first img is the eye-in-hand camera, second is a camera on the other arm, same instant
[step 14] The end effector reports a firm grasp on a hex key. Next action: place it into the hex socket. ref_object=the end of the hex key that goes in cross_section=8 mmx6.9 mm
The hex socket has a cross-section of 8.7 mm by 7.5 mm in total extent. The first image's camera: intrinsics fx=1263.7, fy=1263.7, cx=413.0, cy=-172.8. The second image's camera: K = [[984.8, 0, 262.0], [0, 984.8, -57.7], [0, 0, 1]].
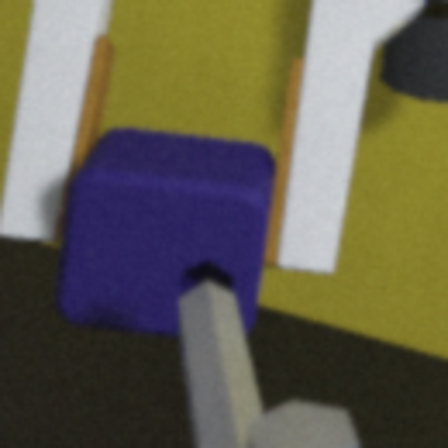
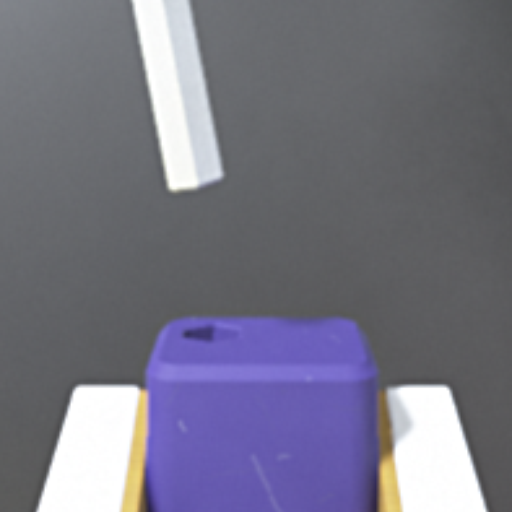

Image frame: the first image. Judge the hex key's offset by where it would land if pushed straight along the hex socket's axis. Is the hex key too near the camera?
Yes
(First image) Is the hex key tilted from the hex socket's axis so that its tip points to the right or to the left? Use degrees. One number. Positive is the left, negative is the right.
11.1
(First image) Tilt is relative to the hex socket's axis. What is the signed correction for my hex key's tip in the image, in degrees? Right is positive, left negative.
11.1°
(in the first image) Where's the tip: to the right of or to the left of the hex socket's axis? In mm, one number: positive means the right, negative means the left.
0.9
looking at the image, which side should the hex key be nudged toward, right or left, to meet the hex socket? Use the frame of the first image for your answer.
left
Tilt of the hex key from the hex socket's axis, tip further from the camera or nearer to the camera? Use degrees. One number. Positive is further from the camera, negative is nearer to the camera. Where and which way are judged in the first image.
3.3
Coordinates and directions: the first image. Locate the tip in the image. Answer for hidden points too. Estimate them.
(206, 310)
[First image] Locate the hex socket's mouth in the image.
(204, 289)
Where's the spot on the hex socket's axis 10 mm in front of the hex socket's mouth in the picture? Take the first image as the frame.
(195, 323)
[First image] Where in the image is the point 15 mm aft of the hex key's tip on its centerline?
(216, 368)
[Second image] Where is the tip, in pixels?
(196, 184)
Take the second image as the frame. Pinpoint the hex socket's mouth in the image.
(212, 332)
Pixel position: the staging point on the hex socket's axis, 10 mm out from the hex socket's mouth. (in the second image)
(212, 256)
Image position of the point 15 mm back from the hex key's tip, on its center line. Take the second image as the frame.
(174, 71)
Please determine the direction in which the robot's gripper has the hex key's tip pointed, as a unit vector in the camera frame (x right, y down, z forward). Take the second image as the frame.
[0.20, 0.98, -0.07]
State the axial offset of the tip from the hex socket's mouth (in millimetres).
20.8
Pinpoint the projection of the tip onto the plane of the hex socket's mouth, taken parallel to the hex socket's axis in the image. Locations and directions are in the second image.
(195, 348)
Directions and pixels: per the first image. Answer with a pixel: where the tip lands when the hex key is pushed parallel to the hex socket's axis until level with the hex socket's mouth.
(223, 242)
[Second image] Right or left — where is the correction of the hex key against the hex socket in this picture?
Right
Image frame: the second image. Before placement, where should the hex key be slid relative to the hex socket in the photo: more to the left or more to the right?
It should be slid more to the right.
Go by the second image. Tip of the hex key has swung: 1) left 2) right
2
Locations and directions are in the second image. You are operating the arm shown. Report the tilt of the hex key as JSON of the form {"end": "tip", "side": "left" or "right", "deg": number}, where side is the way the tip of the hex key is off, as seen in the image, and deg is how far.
{"end": "tip", "side": "right", "deg": 11.5}
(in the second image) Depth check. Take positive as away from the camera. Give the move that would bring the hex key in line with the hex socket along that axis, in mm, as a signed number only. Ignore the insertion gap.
+7.2
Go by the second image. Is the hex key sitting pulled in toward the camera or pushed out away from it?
Pulled in toward the camera, 7.2 mm.
